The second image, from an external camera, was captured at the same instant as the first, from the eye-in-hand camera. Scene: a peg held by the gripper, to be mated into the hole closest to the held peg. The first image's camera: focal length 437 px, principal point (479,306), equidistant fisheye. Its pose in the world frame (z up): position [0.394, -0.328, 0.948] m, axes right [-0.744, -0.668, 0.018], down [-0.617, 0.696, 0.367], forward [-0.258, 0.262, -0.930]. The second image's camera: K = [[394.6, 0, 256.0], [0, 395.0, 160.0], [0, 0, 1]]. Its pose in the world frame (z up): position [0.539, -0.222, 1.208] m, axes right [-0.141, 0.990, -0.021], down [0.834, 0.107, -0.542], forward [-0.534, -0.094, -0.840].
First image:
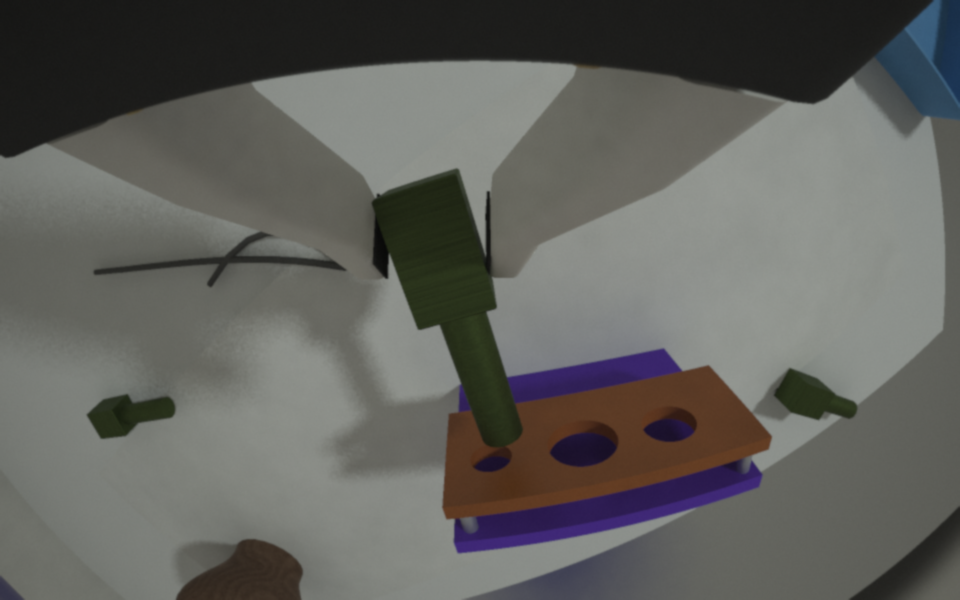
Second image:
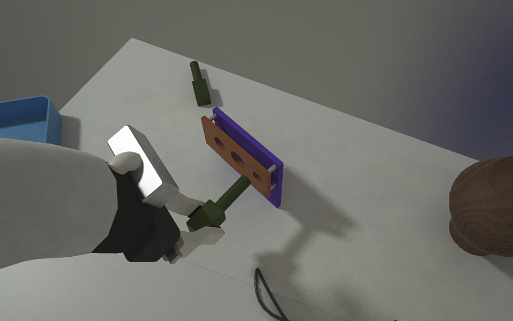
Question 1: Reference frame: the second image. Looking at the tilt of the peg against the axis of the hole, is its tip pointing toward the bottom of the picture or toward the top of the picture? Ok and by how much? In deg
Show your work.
Tip at (246,179)
50 mm back along its center line: (214,212)
If it were straight, that would be at (211,208)
The difference has a component of 5.0 px toward the bottom of the picture
At about 0.97 px/mm, that's 5.0 / 0.97 = 5.2 mm
Its back end leans asin(5.2 / 50) = 6° that way, so its tip points toward the top of the picture
Answer: Up, 6°
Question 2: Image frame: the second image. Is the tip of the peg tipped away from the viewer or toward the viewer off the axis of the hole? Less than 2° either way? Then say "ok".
Away
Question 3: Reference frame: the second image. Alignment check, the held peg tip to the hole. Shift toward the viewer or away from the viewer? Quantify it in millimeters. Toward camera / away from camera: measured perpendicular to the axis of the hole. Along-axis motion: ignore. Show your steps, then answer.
The second image: tip at (246,179), hole at (257,177)
The first image: tip at (502,433), hole at (490,457)
Let g be the gap along the axis, d the offset away from the second image's camera, and s the offset downward in the second image
s ≈ -5.3 mm
In the second image it looks 10.4 mm out along the axis: 0.94 g + 0.34 d = 10.4
In the first image it looks 5.1 mm across the axis (right is positive): 0.49 d - 0.87 s = 5.1
Solving: g = 10.7 mm, d = 1.0 mm
Answer: Toward, 1.0 mm
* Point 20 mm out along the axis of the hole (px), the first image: (480,410)
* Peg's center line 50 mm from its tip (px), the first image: (453,289)
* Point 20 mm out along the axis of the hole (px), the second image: (243,188)
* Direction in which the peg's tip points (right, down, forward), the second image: [0.64, -0.65, 0.41]
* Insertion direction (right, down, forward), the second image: [0.72, -0.59, 0.36]
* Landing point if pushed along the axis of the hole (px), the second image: (253,173)
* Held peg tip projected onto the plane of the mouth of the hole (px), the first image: (506,457)
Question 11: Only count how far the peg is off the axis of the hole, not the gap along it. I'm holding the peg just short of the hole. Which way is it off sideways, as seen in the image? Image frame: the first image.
Right.
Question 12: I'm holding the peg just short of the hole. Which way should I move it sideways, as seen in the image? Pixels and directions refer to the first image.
Left.
